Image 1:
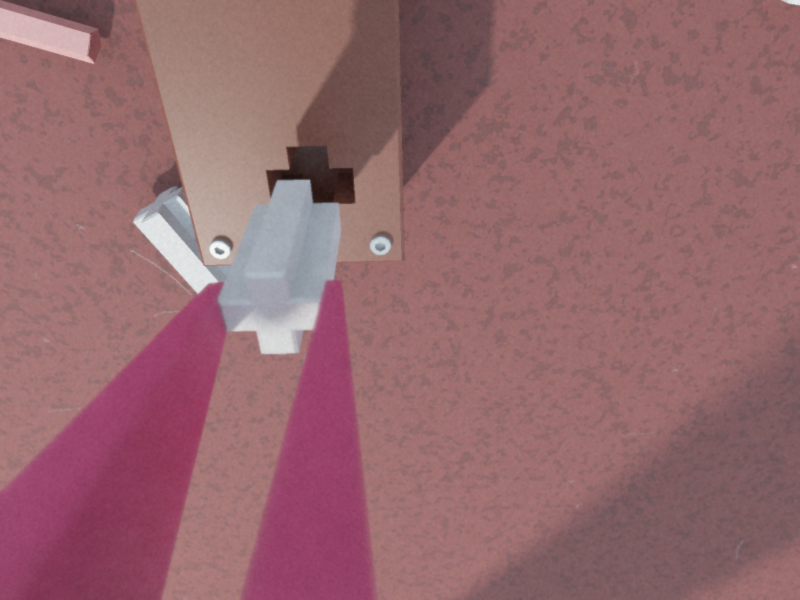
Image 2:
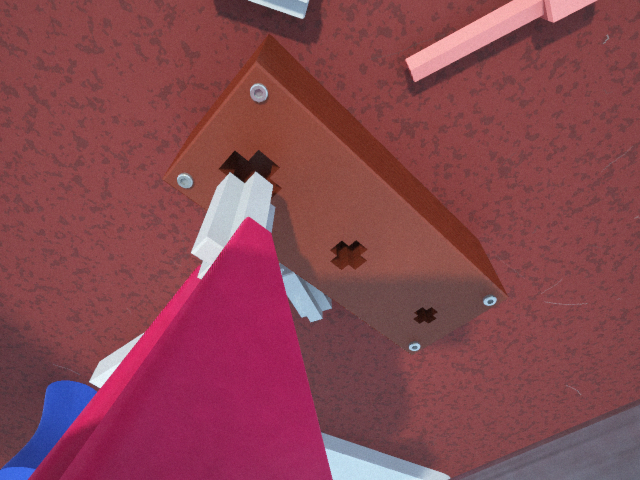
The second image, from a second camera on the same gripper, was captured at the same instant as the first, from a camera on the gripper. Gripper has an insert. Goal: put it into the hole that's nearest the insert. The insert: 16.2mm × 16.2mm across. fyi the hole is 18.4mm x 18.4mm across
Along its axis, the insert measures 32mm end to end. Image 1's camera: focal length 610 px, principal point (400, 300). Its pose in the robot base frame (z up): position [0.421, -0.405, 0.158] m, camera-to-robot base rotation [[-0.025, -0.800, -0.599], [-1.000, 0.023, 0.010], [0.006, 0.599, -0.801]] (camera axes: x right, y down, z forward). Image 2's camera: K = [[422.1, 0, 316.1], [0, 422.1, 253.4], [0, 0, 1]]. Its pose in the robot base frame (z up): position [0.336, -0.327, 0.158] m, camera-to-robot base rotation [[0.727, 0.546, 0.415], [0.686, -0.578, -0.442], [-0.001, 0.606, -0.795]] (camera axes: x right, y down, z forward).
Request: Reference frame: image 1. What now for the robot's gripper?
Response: Move the insert 1.0 mm to the right. Then push it straight in.
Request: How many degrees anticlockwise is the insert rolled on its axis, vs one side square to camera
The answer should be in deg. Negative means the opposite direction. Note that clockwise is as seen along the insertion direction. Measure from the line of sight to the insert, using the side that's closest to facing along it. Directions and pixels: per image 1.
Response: 20.0
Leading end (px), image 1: (299, 216)
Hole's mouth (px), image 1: (311, 187)
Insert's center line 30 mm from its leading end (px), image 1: (274, 309)
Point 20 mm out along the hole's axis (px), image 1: (299, 235)
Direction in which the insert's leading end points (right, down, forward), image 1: [0.00, -0.60, 0.80]
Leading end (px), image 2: (246, 196)
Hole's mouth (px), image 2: (250, 178)
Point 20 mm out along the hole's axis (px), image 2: (241, 212)
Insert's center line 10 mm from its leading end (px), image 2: (242, 214)
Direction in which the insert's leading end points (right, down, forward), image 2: [0.00, -0.60, 0.80]
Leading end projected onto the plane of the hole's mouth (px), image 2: (252, 176)
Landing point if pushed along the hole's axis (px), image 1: (306, 187)
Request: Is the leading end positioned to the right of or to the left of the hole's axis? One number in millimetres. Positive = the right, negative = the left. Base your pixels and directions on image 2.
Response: 0.3
